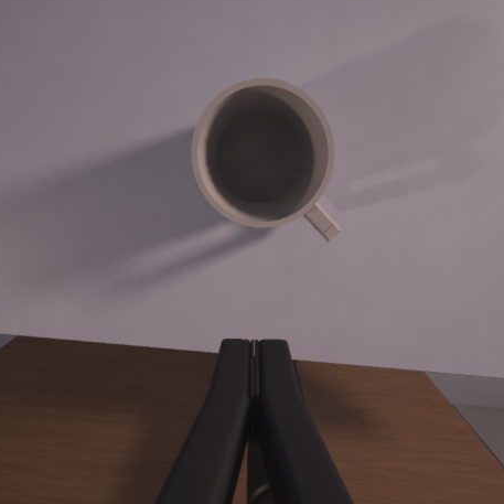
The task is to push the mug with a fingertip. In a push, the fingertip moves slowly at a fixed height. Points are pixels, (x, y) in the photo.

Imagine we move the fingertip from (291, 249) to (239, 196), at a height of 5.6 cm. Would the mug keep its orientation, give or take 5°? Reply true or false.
false
